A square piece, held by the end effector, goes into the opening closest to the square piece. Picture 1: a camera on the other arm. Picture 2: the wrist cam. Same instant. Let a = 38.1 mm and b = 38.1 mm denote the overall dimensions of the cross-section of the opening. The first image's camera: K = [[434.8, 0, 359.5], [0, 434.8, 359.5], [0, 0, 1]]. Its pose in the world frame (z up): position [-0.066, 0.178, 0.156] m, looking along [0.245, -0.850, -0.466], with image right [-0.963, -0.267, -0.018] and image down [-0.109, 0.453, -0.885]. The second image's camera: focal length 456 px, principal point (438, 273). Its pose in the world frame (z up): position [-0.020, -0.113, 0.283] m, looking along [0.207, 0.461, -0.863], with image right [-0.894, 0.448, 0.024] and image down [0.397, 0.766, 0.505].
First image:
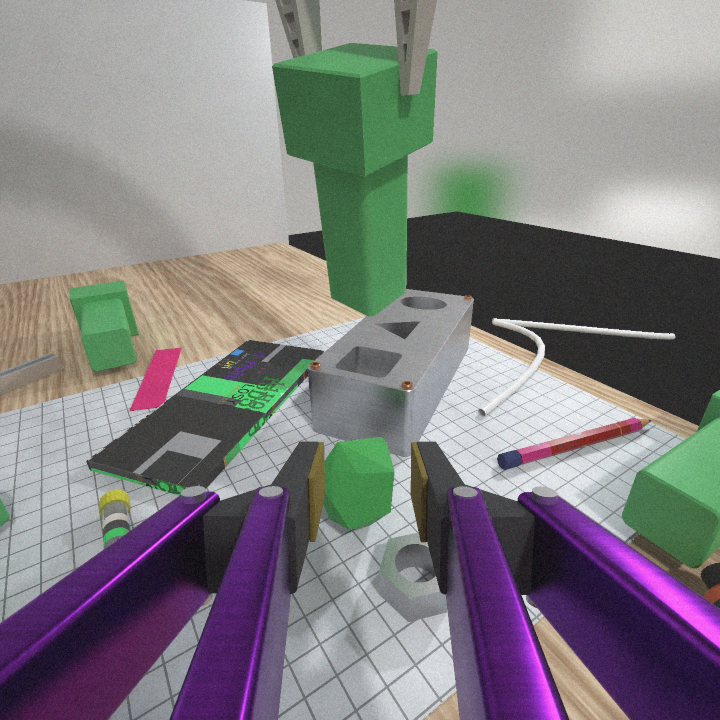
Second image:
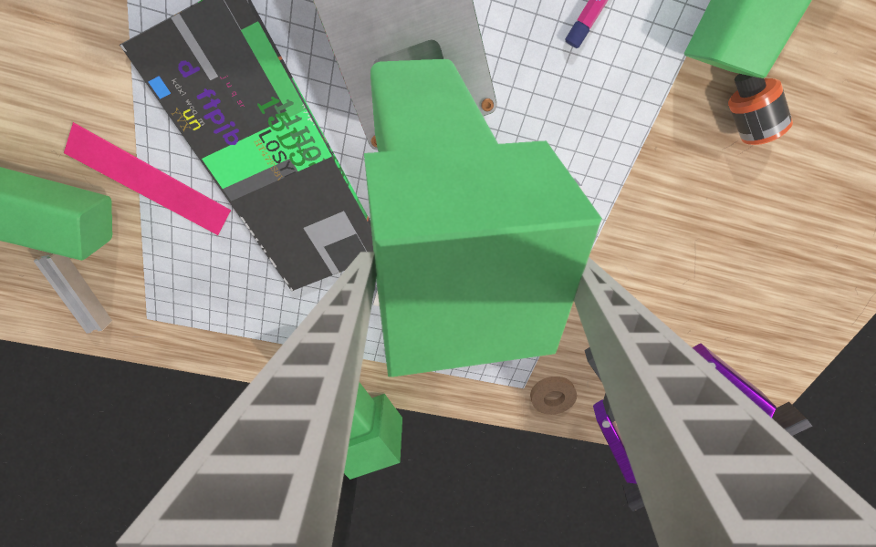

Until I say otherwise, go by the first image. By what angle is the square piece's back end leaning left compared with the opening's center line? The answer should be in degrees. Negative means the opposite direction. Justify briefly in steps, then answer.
Leading end at (368, 294)
50 mm back along its center line: (364, 222)
If it were straight, that would be at (367, 214)
The difference has a component of 3.4 px left
At about 1.72 px/mm, that's 3.4 / 1.72 = 2.0 mm
Its back end leans asin(2.0 / 50) = 2° that way, so its leading end points right
Final answer: +2
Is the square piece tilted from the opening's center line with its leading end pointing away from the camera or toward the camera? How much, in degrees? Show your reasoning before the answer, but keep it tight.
If it were straight, the square piece would be seen about 71° from end-on
It's seen about 54° from end-on
Its back end leans 71 - 54 = 17° toward the camera, so its leading end points away from the camera
Final answer: Away, 17°
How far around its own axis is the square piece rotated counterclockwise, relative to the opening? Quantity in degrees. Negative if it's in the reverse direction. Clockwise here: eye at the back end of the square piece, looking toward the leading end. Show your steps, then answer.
Across its leading end, its midline runs from (348, 285) to (389, 304)
Matched to the opening, that would run from (344, 289) to (393, 299)
So it's rolled about 17° clockwise
Final answer: -17
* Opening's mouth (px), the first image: (369, 360)
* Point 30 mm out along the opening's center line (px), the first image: (368, 321)
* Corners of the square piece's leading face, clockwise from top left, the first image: (330, 297), (365, 273), (406, 290), (371, 318)
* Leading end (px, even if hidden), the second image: (413, 101)
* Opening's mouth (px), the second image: (415, 85)
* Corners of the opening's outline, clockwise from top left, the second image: (370, 60), (437, 36), (457, 108), (394, 129)
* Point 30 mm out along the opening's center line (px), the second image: (413, 94)
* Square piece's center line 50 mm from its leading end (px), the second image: (431, 157)
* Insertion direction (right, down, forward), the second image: [-0.02, -0.50, 0.86]
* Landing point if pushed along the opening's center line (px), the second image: (415, 85)
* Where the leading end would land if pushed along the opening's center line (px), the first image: (369, 360)
